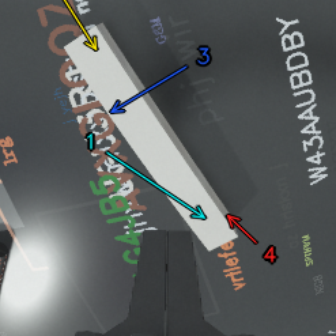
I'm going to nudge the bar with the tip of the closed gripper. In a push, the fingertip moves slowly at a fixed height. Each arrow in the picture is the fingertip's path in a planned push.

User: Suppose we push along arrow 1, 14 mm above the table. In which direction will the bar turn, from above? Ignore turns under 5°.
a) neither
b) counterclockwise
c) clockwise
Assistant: b
